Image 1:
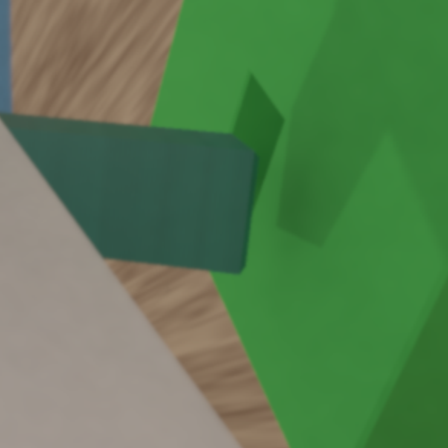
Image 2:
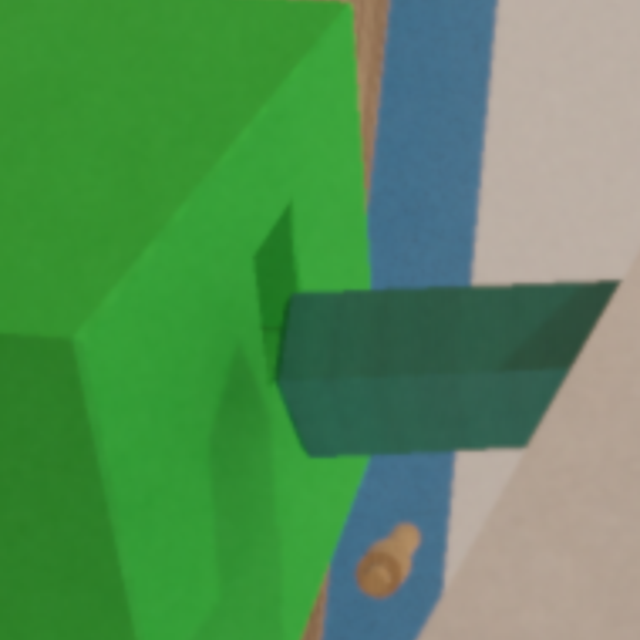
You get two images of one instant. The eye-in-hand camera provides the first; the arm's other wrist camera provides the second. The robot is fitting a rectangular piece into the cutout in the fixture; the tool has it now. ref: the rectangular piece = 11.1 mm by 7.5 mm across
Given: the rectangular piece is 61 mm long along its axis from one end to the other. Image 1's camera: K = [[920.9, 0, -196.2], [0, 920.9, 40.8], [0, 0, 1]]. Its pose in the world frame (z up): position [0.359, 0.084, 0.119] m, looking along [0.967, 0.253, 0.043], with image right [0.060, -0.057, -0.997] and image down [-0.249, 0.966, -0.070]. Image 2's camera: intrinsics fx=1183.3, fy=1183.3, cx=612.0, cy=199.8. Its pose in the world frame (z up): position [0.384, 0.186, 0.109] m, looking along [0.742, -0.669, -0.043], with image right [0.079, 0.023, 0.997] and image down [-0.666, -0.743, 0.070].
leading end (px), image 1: x=242, y=202
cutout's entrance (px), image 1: x=247, y=148
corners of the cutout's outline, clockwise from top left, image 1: x=248, y=71, x=283, y=120, x=246, y=227, x=216, y=173
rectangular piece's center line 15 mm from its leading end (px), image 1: x=72, y=184
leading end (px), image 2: x=292, y=377
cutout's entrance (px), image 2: x=281, y=296
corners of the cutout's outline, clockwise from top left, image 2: x=291, y=201, x=304, y=328, x=270, y=392, x=254, y=258
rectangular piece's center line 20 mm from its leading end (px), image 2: x=561, y=366
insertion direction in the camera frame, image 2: [-1.00, -0.07, 0.04]
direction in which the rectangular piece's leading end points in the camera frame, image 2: [-1.00, 0.04, -0.04]
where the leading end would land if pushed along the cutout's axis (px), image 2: x=240, y=373
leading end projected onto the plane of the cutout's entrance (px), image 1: x=287, y=205

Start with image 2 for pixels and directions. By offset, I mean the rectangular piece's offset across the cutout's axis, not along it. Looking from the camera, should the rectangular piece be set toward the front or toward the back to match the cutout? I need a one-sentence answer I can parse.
It should be set toward the back.

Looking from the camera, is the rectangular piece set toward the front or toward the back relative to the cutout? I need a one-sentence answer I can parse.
It is set toward the front.

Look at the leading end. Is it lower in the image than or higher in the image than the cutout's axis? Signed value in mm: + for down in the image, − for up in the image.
6.2

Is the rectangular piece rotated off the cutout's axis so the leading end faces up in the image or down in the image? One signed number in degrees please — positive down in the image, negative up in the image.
6.7

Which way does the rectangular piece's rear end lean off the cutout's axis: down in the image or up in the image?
up

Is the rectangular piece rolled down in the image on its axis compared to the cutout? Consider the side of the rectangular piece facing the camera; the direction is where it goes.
yes

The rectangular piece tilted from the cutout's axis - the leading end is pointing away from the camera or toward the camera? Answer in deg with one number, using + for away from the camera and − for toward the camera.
-4.0

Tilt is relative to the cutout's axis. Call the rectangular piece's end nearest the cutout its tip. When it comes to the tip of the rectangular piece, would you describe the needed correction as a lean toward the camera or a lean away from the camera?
Away
